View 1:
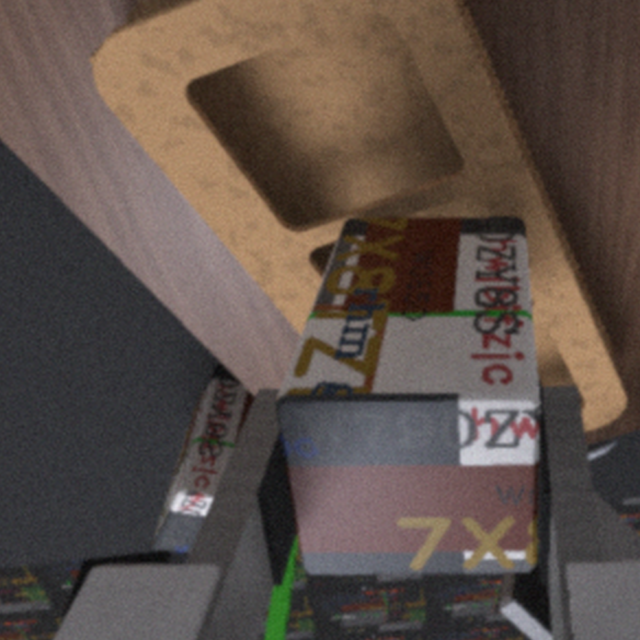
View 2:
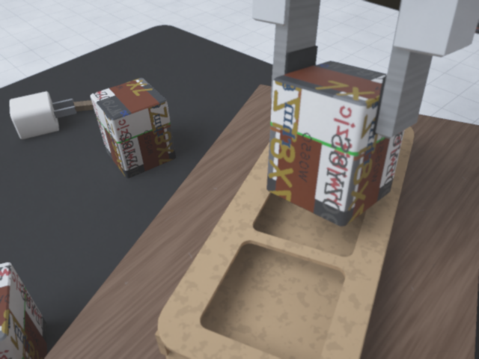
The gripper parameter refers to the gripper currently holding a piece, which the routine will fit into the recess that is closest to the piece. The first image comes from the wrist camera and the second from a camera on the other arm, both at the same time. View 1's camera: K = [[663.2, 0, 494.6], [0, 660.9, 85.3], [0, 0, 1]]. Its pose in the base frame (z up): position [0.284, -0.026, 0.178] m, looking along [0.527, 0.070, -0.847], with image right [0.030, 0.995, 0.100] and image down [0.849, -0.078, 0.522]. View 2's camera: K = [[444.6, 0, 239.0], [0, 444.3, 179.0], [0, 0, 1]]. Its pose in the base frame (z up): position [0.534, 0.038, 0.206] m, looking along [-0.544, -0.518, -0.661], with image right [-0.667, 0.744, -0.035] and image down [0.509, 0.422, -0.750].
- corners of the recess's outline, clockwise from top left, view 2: [283, 167], [373, 189], [351, 259], [249, 228]
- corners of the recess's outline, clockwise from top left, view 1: [301, 252], [479, 191], [538, 309], [382, 359]
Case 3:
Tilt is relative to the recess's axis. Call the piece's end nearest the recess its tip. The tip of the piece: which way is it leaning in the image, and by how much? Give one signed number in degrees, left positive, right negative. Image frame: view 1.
-6°
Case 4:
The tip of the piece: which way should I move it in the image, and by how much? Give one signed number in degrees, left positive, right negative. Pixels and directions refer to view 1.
6°
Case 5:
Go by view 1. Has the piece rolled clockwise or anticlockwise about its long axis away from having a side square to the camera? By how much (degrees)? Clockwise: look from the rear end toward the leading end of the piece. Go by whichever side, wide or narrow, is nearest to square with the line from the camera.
8° anticlockwise
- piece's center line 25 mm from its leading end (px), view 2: [335, 139]
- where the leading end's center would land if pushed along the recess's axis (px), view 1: [436, 263]
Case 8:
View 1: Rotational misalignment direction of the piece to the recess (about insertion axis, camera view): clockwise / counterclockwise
clockwise
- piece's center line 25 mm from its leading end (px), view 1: [427, 372]
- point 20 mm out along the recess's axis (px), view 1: [428, 352]
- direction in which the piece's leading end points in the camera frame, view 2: [-0.03, 0.87, 0.50]
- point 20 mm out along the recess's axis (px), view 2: [317, 174]
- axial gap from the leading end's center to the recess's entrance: 8.0 mm
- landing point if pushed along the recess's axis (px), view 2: [326, 204]
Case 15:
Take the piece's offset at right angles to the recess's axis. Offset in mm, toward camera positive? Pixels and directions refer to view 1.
6.2 mm
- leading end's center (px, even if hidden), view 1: [437, 289]
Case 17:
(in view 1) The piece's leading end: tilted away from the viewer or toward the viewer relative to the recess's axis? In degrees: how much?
11° away
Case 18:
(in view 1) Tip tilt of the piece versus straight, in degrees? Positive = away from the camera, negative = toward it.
+11°
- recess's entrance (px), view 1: [427, 282]
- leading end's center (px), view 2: [328, 191]
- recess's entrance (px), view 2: [313, 208]
